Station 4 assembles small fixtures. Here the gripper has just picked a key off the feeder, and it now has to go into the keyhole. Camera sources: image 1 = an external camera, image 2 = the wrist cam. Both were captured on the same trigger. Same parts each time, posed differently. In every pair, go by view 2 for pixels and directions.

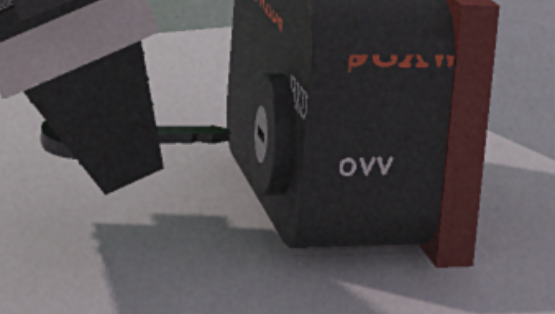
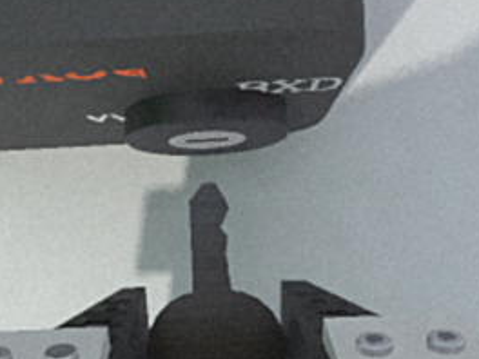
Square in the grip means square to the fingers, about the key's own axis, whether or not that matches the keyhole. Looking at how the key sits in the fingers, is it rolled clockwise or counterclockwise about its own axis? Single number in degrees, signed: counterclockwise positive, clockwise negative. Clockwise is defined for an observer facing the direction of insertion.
0

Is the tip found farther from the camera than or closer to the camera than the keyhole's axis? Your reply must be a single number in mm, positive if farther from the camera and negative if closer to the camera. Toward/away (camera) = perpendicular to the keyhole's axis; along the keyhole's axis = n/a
0.0

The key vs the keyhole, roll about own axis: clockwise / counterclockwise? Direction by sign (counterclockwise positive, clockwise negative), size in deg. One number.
0
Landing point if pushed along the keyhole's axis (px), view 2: (207, 140)
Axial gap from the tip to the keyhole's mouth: 7.3 mm

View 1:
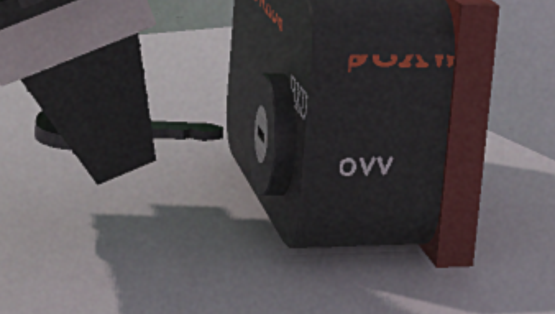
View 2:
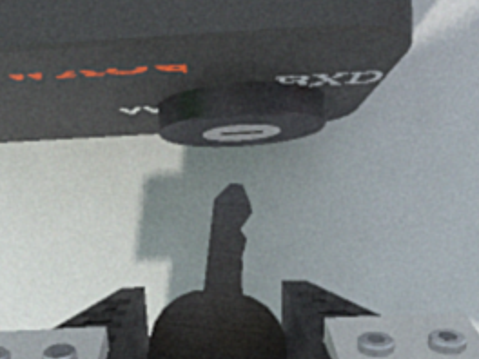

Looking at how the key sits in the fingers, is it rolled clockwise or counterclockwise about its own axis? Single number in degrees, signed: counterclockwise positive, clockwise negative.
0

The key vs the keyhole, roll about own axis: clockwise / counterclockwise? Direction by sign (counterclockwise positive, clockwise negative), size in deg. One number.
0
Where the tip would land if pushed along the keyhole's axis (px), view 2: (234, 133)
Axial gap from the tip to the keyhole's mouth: 8.5 mm

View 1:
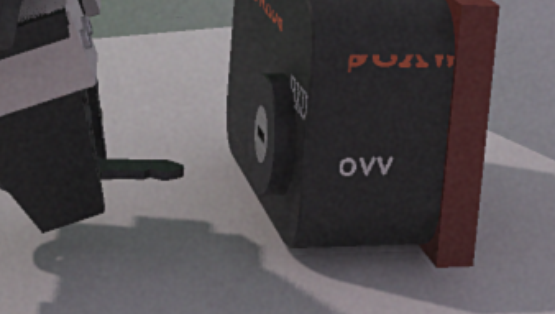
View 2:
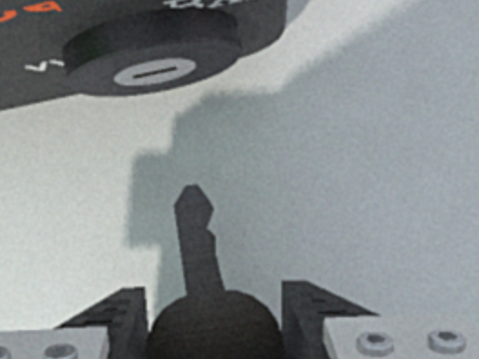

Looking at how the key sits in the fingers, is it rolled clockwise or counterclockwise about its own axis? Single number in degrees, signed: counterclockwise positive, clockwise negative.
0

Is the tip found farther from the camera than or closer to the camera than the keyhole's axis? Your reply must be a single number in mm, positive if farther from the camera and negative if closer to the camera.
7.5

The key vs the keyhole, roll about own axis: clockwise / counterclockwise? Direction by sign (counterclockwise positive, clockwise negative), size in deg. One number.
-5
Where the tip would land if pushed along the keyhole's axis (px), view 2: (173, 81)
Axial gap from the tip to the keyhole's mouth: 17.5 mm

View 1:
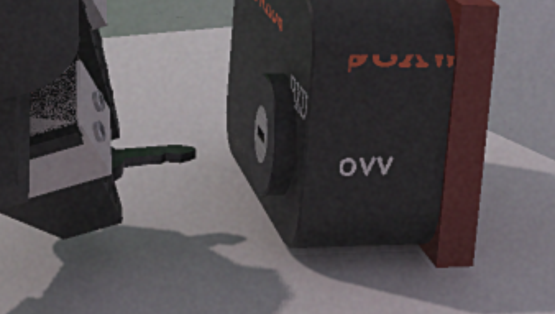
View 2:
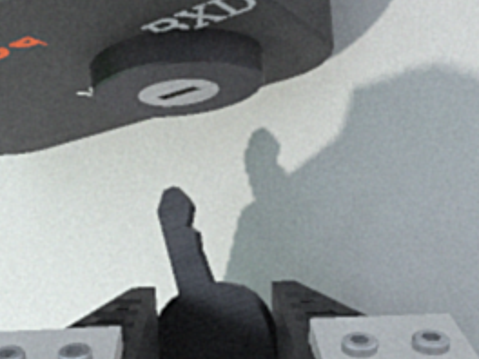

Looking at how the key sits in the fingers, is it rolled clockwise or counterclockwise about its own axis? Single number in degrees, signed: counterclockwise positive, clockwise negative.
32

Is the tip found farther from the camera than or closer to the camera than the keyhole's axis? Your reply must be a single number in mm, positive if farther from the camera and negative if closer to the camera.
9.7

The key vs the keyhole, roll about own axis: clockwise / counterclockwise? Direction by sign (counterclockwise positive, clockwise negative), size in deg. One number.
0
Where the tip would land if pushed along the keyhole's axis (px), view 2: (164, 111)
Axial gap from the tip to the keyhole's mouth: 13.4 mm
